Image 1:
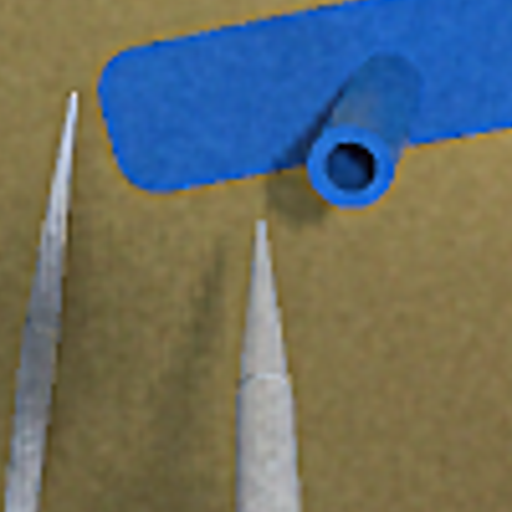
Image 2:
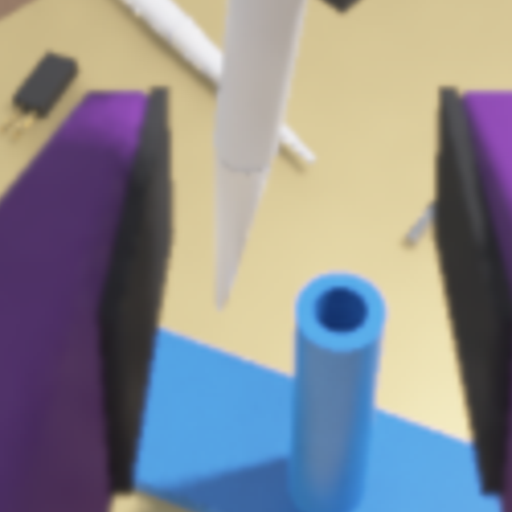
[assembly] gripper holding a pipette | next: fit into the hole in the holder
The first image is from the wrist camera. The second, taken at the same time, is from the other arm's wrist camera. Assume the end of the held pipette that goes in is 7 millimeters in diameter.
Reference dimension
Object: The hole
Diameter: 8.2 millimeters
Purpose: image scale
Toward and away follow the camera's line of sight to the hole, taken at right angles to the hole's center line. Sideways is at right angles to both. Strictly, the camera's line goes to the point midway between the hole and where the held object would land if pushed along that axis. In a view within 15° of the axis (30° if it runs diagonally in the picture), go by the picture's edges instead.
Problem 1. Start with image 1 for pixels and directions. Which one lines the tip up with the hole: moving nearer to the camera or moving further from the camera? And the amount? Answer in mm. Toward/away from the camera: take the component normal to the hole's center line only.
16 mm nearer

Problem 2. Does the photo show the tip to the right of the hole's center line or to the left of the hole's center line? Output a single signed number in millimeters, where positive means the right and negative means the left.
-8

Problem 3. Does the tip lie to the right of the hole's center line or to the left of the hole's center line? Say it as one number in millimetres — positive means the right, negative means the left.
-8

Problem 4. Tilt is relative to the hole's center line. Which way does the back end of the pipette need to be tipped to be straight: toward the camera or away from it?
The back end needs to be tipped toward the camera.

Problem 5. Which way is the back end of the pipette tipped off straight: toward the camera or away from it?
The back end is tipped away from the camera.

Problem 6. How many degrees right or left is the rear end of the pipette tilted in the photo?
14° right.

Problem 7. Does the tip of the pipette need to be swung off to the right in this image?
Yes.
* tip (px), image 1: [260, 225]
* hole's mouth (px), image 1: [350, 167]
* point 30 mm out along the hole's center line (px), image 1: [320, 231]
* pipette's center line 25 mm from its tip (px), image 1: [262, 303]
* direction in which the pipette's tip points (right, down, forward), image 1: [-0.13, -0.50, 0.86]
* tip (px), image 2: [220, 306]
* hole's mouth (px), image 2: [340, 310]
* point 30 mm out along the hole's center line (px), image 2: [351, 176]
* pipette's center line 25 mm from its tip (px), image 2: [231, 234]
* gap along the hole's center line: 0 mm
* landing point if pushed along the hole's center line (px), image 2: [220, 308]
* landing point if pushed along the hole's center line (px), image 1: [261, 224]

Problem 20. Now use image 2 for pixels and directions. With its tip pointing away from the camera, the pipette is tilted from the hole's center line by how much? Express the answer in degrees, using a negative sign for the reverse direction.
13

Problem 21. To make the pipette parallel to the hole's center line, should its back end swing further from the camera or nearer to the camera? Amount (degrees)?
13 deg further

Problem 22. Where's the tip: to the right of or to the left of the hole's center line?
left

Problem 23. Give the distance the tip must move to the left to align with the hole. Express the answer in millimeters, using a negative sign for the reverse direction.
-18
